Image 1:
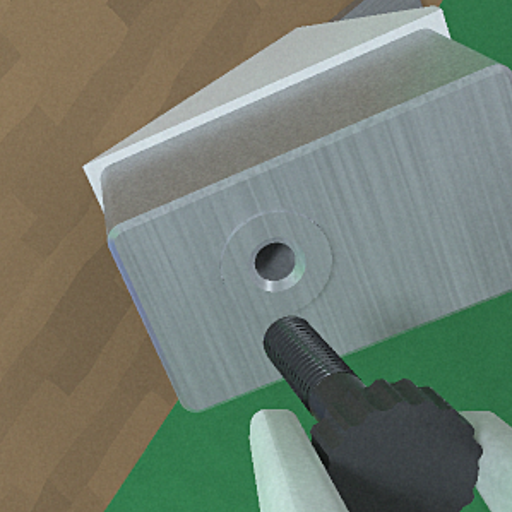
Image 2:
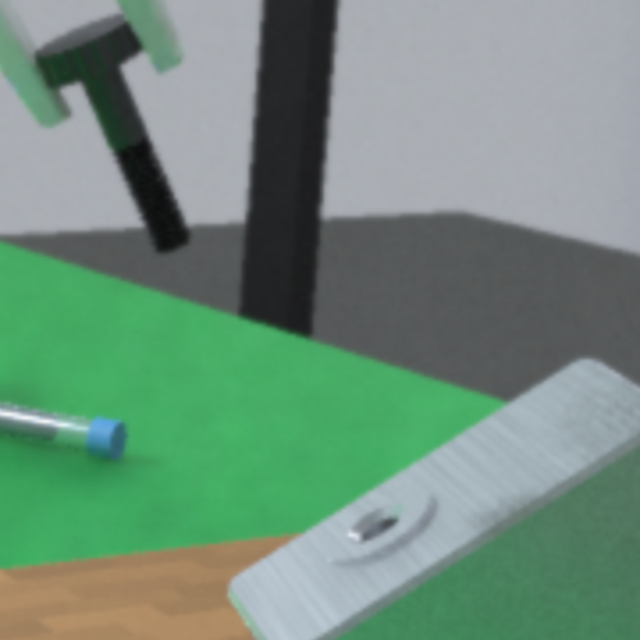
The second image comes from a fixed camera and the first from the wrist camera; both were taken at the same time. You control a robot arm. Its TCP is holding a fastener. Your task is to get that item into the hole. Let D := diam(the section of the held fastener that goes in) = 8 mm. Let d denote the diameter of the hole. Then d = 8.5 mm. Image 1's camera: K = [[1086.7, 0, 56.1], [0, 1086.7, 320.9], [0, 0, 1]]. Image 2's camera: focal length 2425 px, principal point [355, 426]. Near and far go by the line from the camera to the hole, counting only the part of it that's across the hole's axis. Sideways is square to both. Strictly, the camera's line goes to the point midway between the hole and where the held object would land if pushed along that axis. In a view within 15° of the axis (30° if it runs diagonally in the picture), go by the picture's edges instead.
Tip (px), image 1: [287, 339]
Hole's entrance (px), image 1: [276, 264]
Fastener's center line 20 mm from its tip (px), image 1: [334, 395]
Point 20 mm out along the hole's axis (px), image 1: [295, 302]
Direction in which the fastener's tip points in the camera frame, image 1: [-0.11, -0.35, 0.93]
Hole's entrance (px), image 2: [375, 523]
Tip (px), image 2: [174, 246]
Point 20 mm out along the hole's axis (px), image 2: [324, 437]
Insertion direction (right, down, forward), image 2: [0.47, 0.81, 0.35]
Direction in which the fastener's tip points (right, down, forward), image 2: [0.36, 0.87, 0.34]
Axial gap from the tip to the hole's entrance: 62.1 mm
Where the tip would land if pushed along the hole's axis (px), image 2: [333, 515]
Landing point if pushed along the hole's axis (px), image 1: [229, 212]
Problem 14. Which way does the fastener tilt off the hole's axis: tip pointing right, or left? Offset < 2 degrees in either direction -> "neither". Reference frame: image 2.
Left
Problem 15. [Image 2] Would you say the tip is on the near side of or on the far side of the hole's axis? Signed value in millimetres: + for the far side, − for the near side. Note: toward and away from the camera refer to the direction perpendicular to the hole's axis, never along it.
+14.2
